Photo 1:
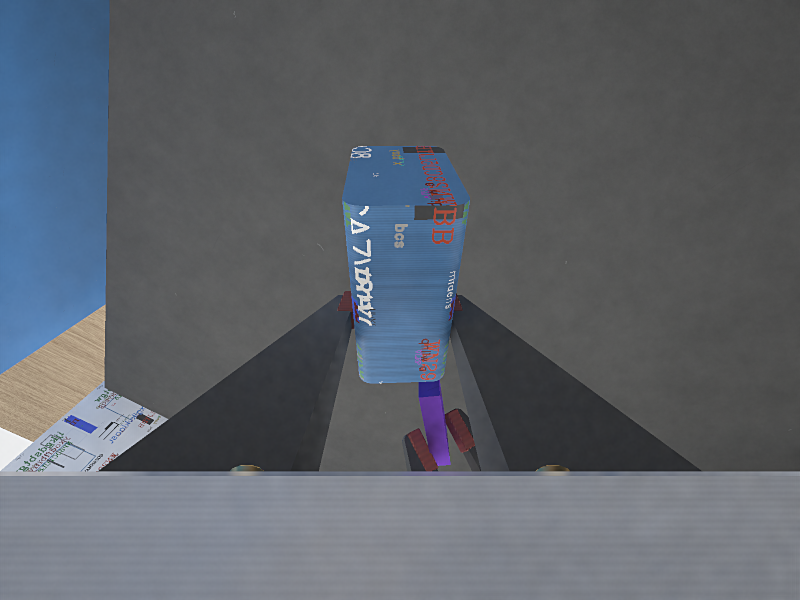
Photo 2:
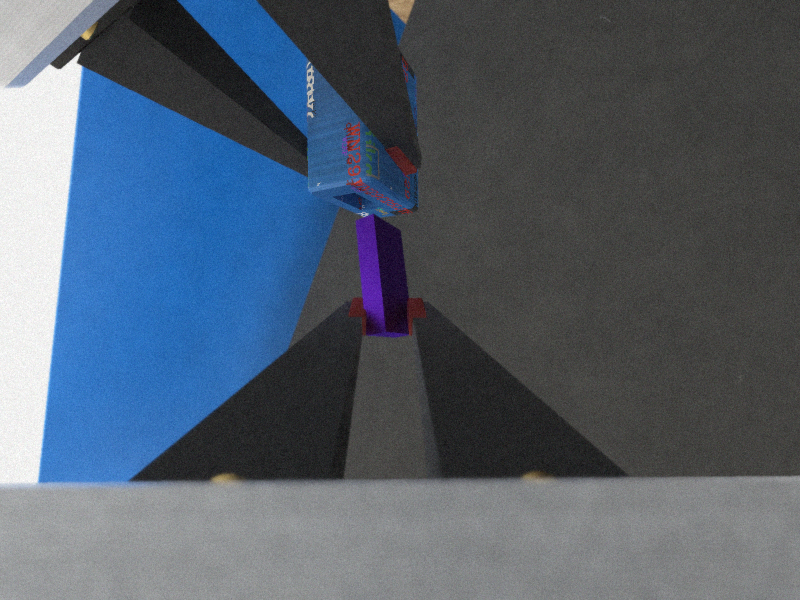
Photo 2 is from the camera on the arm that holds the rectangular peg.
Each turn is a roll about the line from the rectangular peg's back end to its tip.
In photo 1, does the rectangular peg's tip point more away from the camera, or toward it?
Toward

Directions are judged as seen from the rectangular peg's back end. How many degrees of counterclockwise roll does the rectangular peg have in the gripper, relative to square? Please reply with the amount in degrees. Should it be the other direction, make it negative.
32.1
